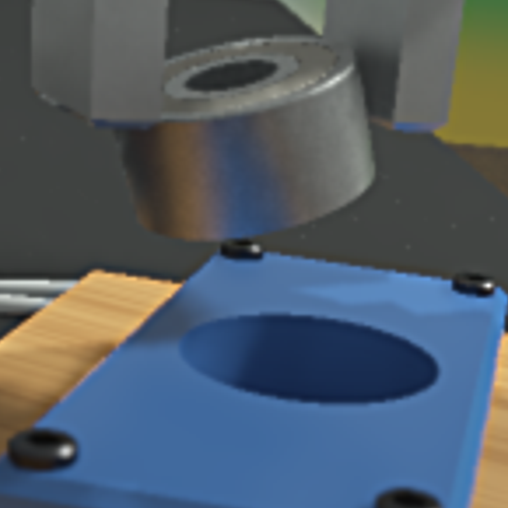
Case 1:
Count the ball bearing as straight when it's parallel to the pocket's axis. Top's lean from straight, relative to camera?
9° toward the camera.

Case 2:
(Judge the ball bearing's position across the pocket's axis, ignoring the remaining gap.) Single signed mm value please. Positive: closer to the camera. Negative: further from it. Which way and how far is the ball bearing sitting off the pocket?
-19.1

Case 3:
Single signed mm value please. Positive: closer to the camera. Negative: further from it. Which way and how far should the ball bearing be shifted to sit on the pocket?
19.1

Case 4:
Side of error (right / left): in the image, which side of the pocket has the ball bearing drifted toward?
Left

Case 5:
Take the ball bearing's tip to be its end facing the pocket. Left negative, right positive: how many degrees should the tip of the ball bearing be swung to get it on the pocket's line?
-16°

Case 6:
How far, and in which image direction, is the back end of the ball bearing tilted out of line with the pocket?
16° to the left

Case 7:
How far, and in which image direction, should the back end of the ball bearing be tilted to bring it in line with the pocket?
16° to the right
